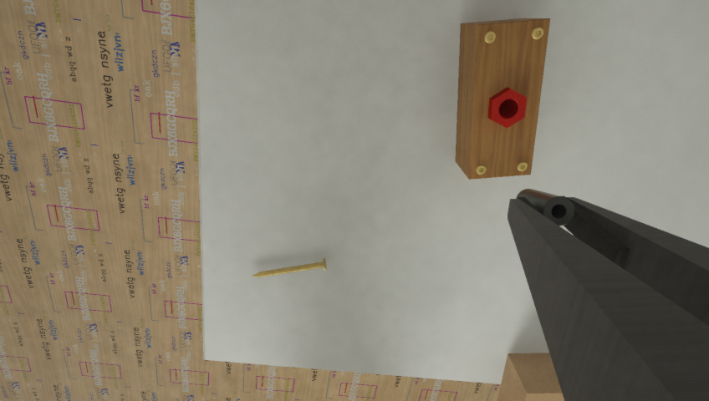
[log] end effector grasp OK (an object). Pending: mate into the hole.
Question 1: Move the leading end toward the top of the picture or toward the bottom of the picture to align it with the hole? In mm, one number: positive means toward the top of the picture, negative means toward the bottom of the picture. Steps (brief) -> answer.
Leading end at (528, 200), hole at (508, 108)
Gap along the axis ≈ 68.0 mm
Pushed straight in, it lands at (468, 140)
Its miss has a component of 31.7 px toward the bottom of the picture
Scale that way ≈ 2.11 px/mm
Offset = 31.7 / 2.11 = 15.0 mm
Answer: 15.0
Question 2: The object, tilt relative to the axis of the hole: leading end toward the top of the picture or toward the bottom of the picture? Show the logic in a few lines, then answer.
Leading end at (528, 200)
20 mm back along its center line: (549, 208)
If it were straight, that would be at (558, 231)
The difference has a component of 21.3 px toward the top of the picture
At about 3.3 px/mm, that's 21.3 / 3.3 = 6.5 mm
Its back end leans asin(6.5 / 20) = 19° that way, so its leading end points toward the bottom of the picture
Answer: Down
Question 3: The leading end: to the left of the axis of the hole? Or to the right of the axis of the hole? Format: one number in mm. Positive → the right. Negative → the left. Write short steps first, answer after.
Leading end at (528, 200), hole at (508, 108)
Gap along the axis ≈ 68.0 mm
Pushed straight in, it lands at (468, 140)
Its miss has a component of 36.0 px to the left
Scale that way ≈ 2.1 px/mm
Offset = 36.0 / 2.1 = 17.1 mm
Answer: -17.1
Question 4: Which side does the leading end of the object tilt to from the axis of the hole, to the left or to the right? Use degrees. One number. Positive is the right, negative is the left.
9
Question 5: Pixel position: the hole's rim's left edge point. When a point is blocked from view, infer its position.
(499, 109)
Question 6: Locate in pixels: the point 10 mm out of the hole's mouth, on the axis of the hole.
(517, 113)
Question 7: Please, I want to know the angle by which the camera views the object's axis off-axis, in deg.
17
